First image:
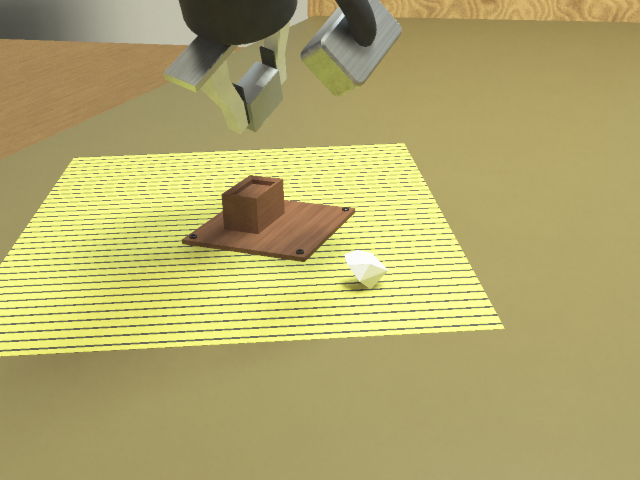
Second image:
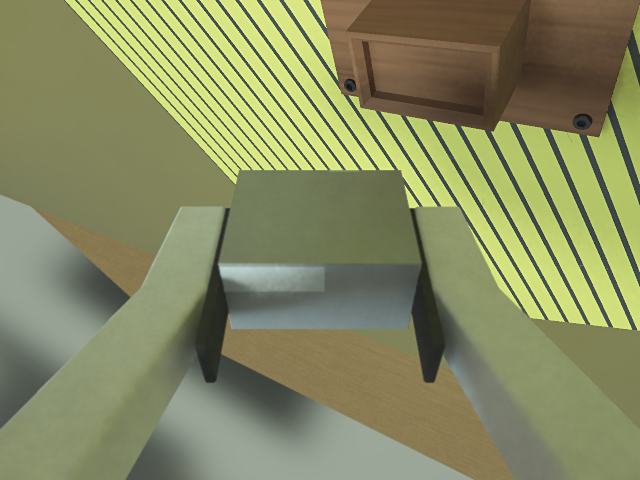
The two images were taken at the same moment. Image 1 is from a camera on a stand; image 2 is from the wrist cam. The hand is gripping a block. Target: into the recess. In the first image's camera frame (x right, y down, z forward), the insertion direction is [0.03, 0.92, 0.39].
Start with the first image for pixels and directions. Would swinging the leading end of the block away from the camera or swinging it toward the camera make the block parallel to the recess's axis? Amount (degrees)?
Toward, 33 degrees
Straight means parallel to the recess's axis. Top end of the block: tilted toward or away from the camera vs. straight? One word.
toward
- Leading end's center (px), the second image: (319, 203)
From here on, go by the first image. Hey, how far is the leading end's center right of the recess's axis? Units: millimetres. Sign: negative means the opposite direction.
7
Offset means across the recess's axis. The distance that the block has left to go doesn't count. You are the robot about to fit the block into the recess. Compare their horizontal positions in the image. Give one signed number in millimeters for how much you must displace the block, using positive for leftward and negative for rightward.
+7 mm
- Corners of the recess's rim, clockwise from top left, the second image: (358, 45), (483, 59), (480, 120), (368, 101)
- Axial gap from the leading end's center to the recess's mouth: 52 mm
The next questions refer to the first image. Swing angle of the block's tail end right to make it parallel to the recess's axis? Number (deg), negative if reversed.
5
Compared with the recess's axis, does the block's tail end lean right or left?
Left
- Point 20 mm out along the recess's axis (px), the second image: (387, 131)
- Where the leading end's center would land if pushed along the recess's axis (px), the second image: (417, 58)
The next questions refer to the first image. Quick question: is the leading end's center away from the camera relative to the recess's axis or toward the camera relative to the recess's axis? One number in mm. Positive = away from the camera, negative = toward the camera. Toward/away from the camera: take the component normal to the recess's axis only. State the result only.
-4
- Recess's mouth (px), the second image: (419, 82)
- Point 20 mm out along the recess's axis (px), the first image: (251, 157)
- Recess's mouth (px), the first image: (252, 185)
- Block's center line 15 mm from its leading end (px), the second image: (319, 252)
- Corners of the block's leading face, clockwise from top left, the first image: (261, 90), (283, 99), (255, 132), (233, 123)
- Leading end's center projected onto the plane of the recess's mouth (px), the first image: (262, 187)
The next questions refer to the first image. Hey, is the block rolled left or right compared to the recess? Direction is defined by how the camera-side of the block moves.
Left
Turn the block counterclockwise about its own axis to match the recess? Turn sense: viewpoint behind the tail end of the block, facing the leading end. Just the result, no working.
Yes
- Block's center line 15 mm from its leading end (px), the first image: (255, 95)
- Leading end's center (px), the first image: (258, 111)
